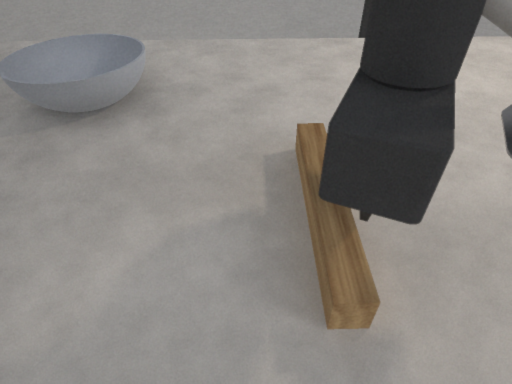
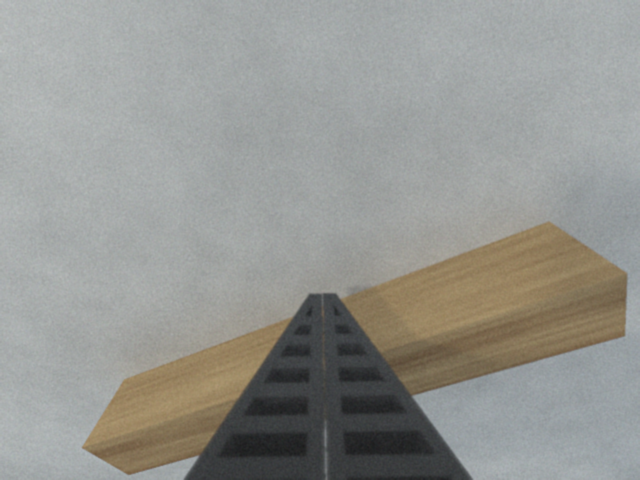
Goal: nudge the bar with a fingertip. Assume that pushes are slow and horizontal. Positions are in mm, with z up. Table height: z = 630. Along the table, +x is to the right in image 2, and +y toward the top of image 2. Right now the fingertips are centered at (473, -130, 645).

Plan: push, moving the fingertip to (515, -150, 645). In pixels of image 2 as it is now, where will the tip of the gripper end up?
(434, 342)

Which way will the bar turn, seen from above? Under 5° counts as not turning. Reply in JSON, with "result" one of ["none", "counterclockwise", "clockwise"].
{"result": "clockwise"}
